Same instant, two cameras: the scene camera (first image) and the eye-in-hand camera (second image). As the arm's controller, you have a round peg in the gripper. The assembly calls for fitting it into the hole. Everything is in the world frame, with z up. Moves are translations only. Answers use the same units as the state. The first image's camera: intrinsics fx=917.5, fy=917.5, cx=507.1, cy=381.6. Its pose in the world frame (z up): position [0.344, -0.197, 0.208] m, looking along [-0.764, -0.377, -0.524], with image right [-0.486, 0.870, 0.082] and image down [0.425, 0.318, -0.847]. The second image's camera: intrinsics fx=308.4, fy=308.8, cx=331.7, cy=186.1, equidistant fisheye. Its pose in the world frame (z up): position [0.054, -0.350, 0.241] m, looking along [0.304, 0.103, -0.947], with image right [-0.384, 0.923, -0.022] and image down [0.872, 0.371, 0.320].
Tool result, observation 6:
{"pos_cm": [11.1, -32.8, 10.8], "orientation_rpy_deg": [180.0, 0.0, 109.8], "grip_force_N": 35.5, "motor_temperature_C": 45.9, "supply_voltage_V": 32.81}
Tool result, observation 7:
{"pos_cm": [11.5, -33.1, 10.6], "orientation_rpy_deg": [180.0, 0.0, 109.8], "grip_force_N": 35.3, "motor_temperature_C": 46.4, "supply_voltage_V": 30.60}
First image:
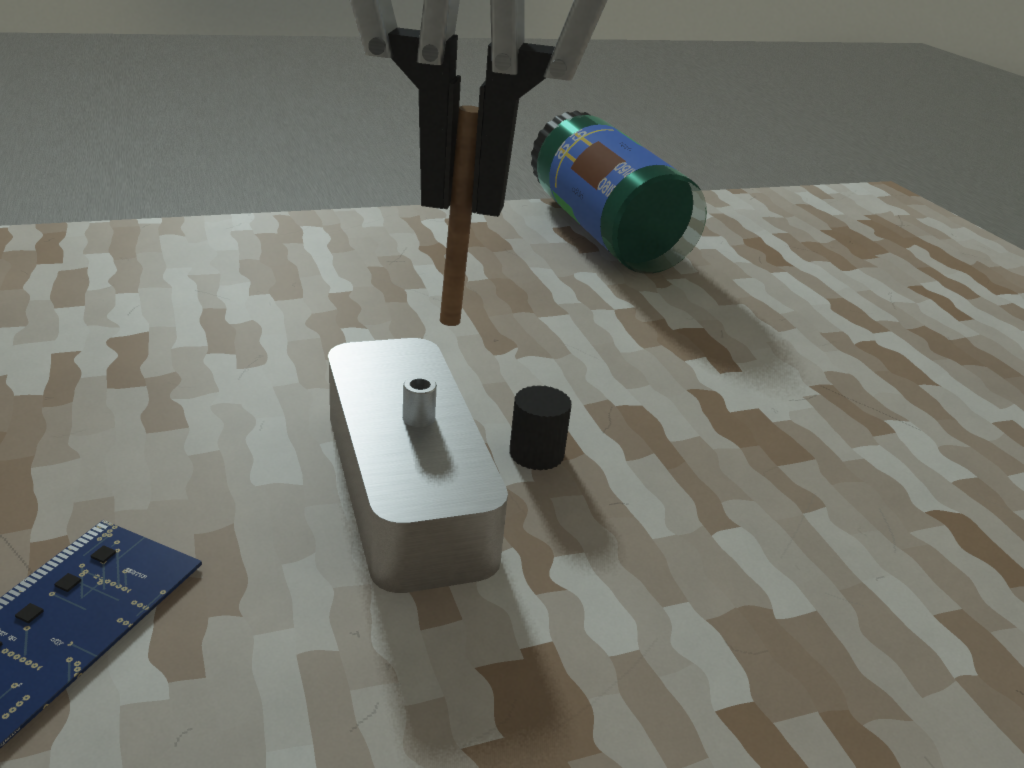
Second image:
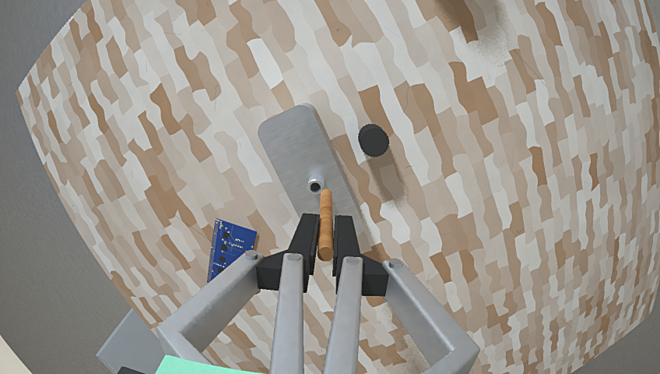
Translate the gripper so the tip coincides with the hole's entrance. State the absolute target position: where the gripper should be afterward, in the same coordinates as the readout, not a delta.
[12.2, -33.7, 8.3]

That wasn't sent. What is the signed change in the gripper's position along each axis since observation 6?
[0.4, -0.3, -0.2]

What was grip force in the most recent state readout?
35.3 N
